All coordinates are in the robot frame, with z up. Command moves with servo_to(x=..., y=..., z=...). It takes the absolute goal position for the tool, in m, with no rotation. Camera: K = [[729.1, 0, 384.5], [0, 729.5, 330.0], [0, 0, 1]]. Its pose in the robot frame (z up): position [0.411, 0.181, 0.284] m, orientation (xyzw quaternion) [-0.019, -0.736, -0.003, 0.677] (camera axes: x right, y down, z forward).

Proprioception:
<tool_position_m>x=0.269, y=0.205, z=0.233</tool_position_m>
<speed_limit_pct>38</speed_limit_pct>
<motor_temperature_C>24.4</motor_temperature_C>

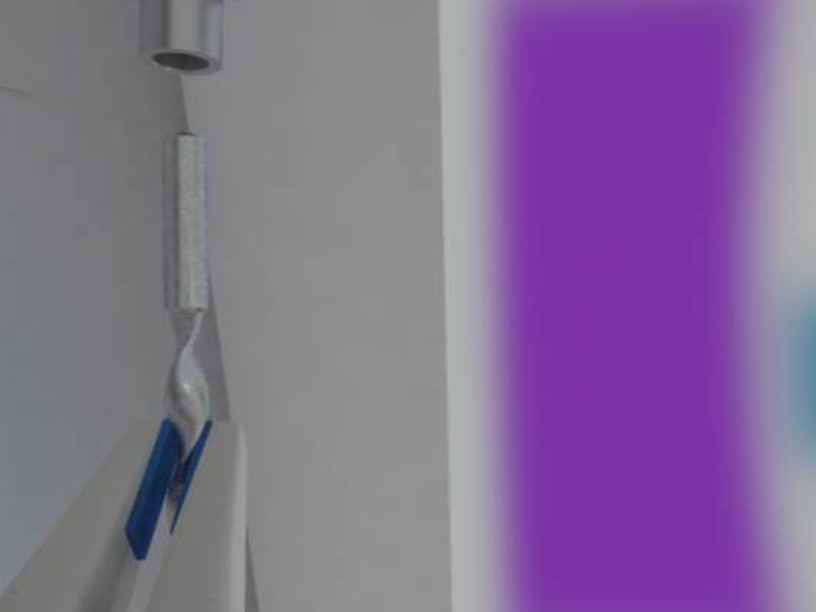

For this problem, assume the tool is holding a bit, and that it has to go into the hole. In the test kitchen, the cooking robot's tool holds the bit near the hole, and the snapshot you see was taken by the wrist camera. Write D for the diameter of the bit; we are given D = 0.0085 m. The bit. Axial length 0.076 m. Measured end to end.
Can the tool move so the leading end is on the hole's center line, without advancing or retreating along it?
servo_to(x=0.267, y=0.205, z=0.231)
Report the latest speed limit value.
38%
